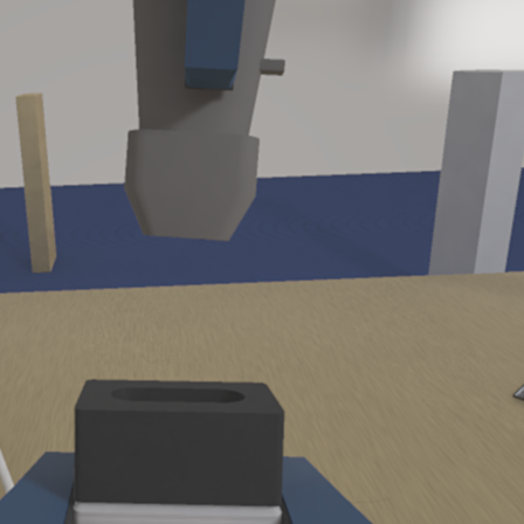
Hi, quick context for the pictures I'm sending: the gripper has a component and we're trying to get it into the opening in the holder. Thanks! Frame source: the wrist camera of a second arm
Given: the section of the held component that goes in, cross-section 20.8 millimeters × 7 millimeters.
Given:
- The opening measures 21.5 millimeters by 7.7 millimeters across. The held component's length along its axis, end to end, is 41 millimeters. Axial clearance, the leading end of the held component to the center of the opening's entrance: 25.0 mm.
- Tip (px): (185, 237)
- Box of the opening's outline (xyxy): [110, 387, 244, 402]
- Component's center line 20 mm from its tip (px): (195, 110)
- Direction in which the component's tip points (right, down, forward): [-0.07, 1.00, 0.04]
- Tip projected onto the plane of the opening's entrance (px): (182, 391)

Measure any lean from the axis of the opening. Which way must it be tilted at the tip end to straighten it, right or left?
right

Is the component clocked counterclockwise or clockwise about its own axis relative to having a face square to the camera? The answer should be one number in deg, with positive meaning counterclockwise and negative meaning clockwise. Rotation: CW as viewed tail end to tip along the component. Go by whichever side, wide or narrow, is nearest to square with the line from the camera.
-1

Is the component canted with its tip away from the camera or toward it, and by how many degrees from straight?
Tip toward the camera, 3°

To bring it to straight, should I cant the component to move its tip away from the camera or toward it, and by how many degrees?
Tip away from the camera, 3°

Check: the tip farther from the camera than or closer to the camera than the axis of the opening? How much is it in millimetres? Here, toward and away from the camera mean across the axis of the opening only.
Farther, 1.8 mm

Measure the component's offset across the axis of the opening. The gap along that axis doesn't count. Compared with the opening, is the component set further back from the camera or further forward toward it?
Further back

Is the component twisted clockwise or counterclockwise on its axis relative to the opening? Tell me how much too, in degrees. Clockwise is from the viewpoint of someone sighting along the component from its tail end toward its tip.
Clockwise, 4 deg
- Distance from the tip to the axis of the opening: 2.0 mm
